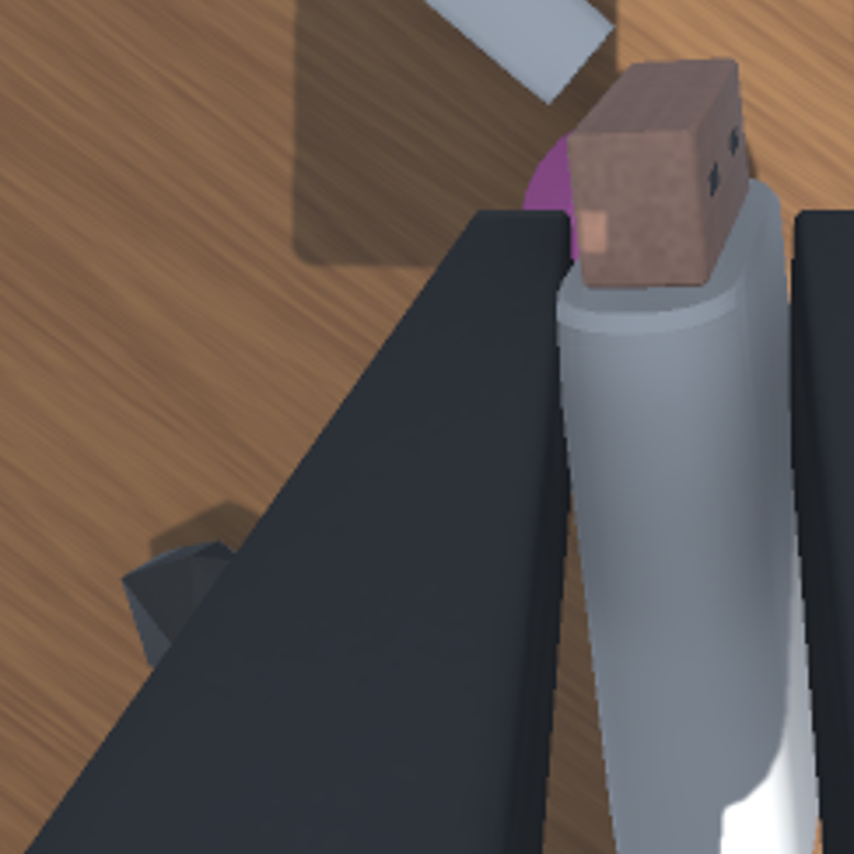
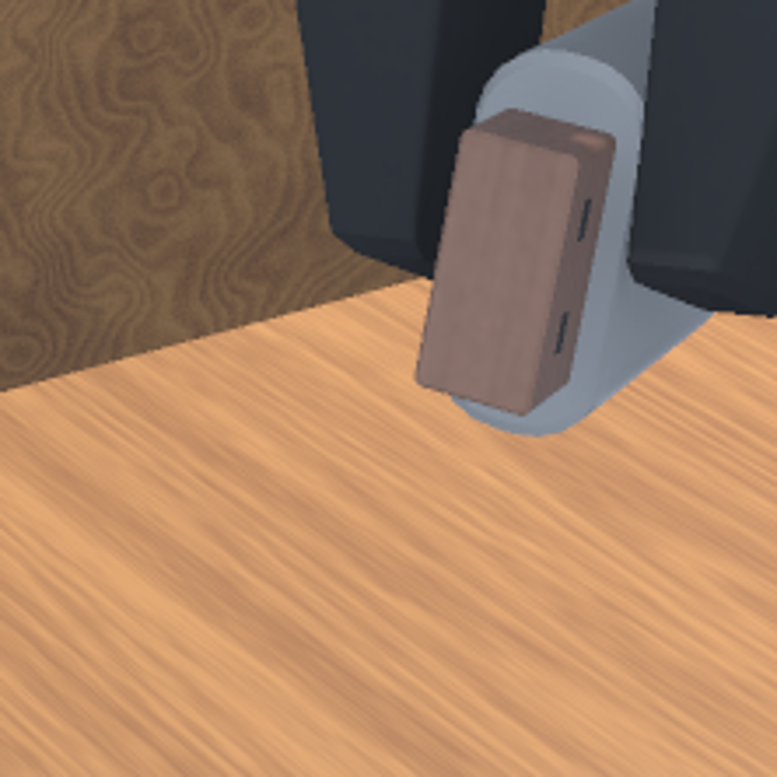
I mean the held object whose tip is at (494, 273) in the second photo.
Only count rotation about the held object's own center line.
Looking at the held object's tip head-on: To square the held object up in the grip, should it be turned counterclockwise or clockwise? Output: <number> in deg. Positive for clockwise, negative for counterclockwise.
-11
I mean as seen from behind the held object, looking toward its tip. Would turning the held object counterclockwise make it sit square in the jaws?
No
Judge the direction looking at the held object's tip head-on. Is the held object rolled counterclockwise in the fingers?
No
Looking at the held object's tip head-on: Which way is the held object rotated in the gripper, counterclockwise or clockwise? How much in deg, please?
Clockwise, 11 degrees
